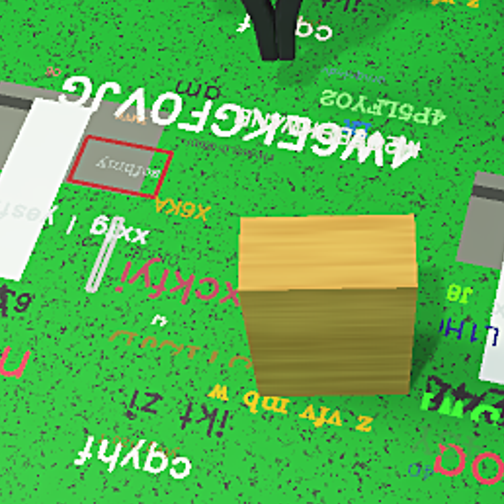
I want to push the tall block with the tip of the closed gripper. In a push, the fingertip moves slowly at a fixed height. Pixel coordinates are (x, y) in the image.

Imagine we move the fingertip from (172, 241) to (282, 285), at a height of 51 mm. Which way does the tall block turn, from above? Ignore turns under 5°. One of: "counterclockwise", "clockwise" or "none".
none

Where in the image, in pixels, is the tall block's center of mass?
(330, 312)
